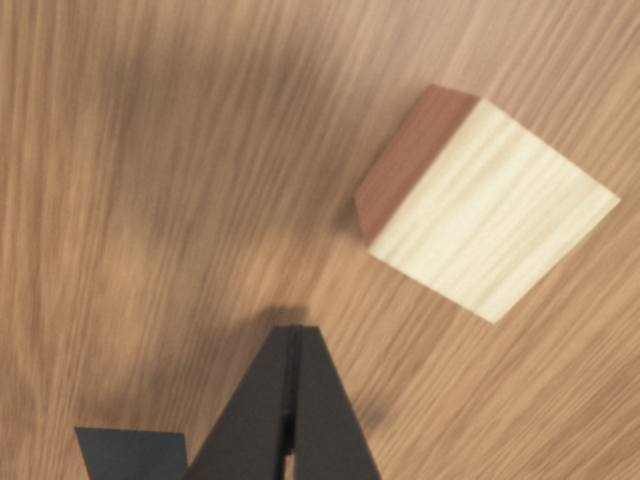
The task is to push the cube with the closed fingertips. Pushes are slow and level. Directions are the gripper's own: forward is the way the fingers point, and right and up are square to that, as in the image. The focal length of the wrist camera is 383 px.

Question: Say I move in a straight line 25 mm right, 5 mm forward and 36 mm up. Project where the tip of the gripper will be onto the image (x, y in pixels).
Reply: (405, 220)

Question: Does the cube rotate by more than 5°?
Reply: Yes

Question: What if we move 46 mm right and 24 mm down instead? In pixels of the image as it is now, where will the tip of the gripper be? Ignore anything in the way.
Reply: (452, 401)

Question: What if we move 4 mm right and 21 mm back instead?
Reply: (312, 423)
